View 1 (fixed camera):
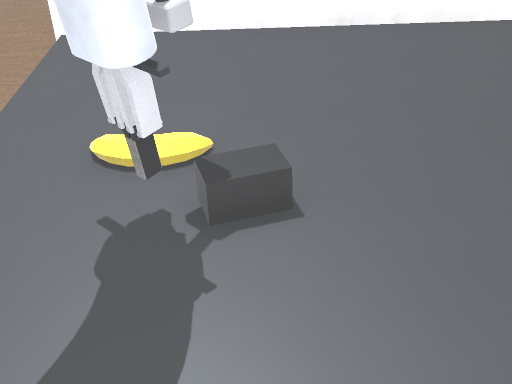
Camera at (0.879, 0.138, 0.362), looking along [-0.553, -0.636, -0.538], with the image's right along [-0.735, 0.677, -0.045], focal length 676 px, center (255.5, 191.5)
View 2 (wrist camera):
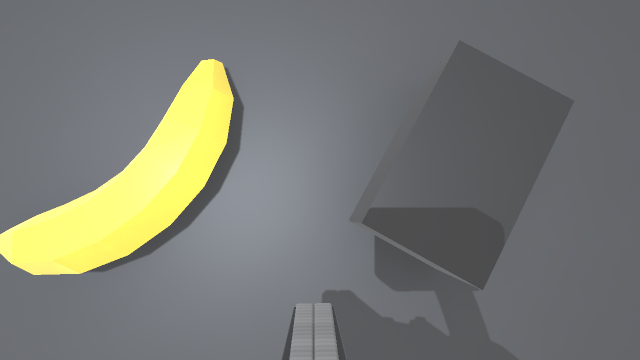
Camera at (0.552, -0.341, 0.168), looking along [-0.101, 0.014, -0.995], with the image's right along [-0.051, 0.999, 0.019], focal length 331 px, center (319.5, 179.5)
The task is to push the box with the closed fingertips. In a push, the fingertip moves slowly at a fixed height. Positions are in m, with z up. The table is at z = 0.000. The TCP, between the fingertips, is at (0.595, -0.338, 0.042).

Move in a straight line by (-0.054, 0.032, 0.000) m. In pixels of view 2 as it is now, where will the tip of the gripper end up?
(405, 189)

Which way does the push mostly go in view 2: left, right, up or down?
up

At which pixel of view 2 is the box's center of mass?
(446, 168)

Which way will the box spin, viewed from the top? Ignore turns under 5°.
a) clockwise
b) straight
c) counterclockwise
a

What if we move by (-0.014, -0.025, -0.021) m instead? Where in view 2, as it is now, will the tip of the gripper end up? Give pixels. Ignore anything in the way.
(257, 278)

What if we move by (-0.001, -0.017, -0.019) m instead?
(273, 311)

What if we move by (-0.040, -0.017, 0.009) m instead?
(272, 219)
